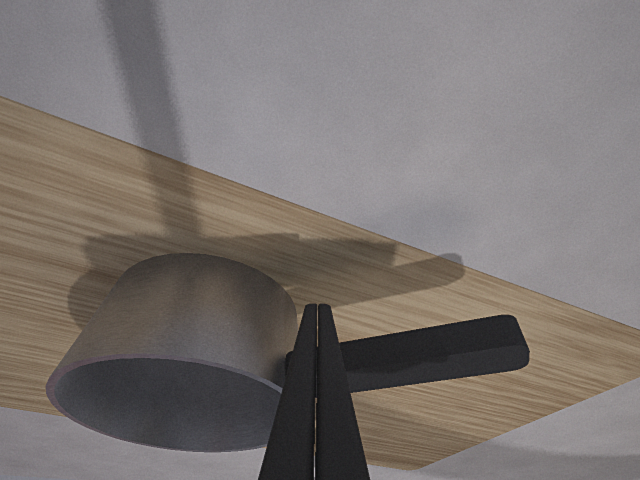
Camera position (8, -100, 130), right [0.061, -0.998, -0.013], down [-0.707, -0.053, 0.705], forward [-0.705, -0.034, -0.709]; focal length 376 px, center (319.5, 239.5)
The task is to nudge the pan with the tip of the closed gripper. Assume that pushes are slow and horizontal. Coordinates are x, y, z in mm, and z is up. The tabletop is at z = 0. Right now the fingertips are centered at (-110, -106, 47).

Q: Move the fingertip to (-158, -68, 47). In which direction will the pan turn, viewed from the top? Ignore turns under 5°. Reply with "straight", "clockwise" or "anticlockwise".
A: straight

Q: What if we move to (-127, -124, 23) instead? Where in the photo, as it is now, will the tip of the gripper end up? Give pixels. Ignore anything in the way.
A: (356, 287)

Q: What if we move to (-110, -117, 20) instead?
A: (344, 256)

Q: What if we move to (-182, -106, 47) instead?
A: (309, 388)

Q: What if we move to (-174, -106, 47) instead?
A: (310, 382)

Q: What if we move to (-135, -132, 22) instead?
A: (371, 295)

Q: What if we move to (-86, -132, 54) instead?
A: (403, 286)

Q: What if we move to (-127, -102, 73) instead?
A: (304, 392)

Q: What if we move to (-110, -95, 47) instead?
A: (290, 305)
